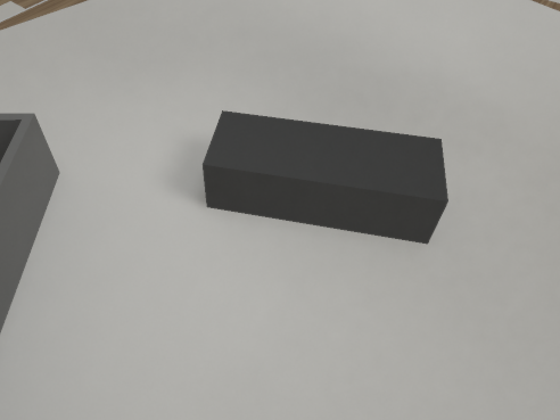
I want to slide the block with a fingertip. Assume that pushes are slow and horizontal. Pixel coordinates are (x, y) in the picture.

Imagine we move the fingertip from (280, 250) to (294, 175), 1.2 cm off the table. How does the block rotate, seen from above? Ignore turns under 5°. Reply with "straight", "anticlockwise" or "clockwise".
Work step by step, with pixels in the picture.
In the picture, it goes mostly up.
The center of mass is at (320, 174).
The push's line passes left of the center of mass.
Pushing up, left of the center of mass, turns it clockwise.
Answer: clockwise
